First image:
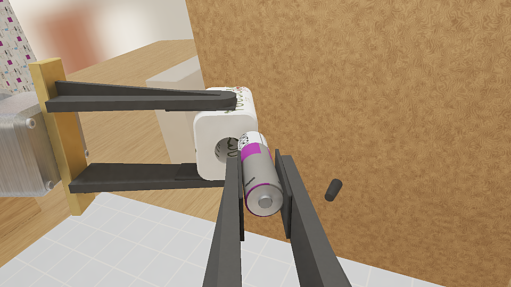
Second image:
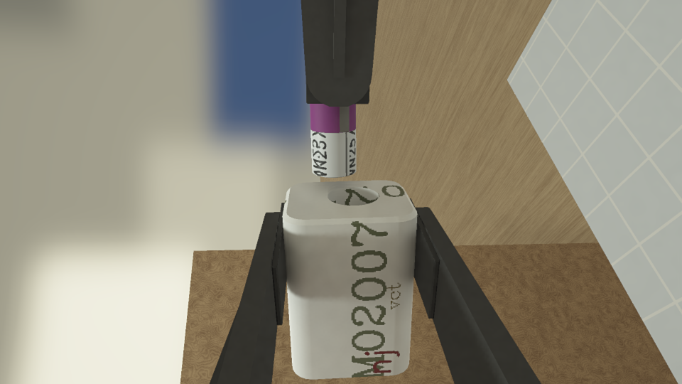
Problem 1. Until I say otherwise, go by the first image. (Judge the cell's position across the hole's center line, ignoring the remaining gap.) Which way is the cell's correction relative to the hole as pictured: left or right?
Left
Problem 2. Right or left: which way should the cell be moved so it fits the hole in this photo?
left
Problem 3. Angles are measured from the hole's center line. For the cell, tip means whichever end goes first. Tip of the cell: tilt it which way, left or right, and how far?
2° to the right
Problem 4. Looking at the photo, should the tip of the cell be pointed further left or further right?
It should be pointed further right.
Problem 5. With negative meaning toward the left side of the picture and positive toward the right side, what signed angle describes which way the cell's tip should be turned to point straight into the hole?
+2°
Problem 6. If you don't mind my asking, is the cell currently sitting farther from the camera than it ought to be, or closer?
closer
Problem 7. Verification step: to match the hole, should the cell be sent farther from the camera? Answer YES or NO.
YES
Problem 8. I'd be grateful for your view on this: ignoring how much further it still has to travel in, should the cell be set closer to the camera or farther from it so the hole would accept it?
farther
